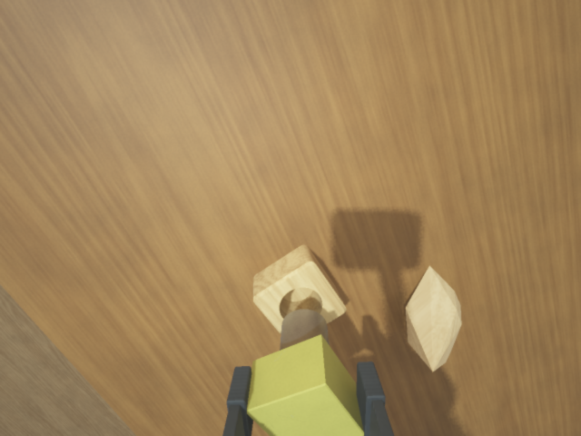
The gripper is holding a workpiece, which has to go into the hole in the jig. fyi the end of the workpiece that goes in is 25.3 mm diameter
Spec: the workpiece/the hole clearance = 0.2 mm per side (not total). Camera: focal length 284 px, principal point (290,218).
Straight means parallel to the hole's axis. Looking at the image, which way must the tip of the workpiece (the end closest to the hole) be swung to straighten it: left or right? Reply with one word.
left
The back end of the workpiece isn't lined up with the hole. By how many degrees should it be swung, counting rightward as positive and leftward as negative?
+9°
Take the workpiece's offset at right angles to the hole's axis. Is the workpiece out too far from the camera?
Yes
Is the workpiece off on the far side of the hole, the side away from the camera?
Yes
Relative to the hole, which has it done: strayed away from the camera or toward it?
away
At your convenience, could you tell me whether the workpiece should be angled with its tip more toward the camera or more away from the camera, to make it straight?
Away
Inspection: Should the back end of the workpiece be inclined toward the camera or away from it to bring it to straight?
The back end should be inclined 6° toward the camera.
